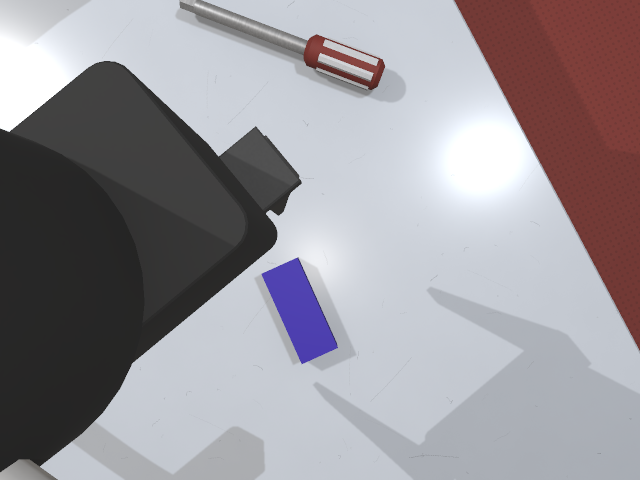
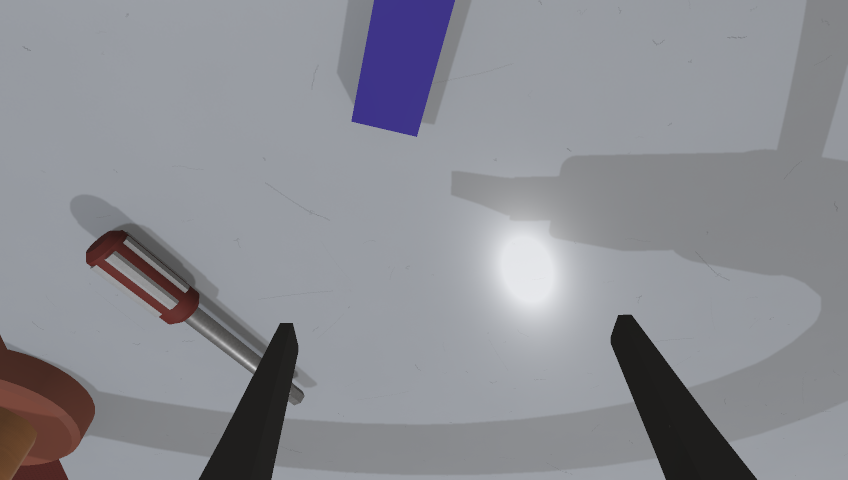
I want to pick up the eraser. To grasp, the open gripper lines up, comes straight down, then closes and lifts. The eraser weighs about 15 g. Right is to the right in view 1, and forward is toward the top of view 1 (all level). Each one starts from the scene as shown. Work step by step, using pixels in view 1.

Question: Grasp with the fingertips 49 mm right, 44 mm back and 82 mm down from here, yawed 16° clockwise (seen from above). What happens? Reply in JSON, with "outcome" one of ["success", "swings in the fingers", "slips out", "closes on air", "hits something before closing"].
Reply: Open fingertips: (252, 360) and (374, 306)
Their height above the table: 9 mm
Way in: clear.
The fingers overlap it by 4 mm from their tips.
Width at the pads: 23 mm
Once gripped, the pads press on it head-on.
Weight: about 15 g
Center of mass: (299, 309), 16 mm horizontally from the middle of where it's gripped
The pads can hold that.
Answer: {"outcome": "success"}

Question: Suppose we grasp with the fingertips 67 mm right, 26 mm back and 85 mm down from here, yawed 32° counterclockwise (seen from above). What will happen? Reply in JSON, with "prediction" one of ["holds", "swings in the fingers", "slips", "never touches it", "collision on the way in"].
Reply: Open fingertips: (321, 366) and (362, 241)
Their height above the table: 6 mm
Way in: clear.
The fingers overlap it by 7 mm from their tips.
They meet a corner or a slope.
That's too steep for friction to hold.
Answer: {"prediction": "slips"}

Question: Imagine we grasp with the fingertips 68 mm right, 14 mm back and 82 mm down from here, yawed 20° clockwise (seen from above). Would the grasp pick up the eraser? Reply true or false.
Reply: Open fingertips: (282, 307) and (407, 261)
Their height above the table: 9 mm
Way in: a finger hits the eraser at (281, 315).
Answer: false

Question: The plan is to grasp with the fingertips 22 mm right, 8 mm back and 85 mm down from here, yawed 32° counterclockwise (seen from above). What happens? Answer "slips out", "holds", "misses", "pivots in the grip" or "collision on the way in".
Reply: Open fingertips: (249, 337) and (290, 212)
Their height above the table: 6 mm
Way in: clear.
The fingers overlap it by 7 mm from their tips.
They meet a corner or a slope.
That's too steep for friction to hold.
Answer: slips out
